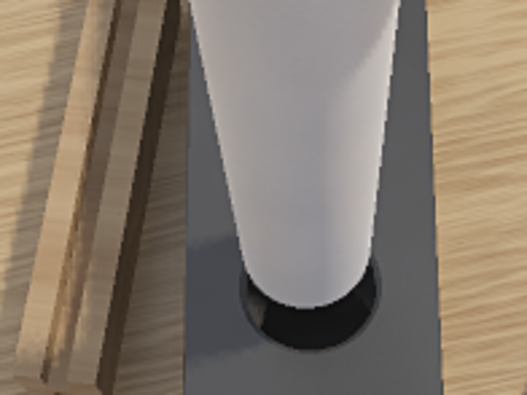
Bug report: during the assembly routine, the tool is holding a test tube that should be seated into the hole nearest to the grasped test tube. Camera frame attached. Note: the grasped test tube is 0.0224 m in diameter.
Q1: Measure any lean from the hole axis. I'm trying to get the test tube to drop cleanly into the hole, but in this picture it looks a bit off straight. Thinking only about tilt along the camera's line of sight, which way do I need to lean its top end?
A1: Away from the camera
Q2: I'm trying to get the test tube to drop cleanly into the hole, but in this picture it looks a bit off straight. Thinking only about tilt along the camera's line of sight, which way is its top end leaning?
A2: Toward the camera
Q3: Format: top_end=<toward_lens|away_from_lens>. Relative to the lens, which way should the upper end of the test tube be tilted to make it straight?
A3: top_end=away_from_lens
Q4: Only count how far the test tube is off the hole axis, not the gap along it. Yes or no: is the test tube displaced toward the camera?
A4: No
